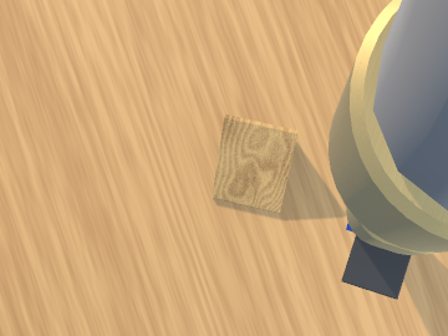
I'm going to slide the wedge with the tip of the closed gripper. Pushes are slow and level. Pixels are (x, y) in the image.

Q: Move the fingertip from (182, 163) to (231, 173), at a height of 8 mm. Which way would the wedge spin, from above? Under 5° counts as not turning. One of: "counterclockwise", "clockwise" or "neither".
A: counterclockwise
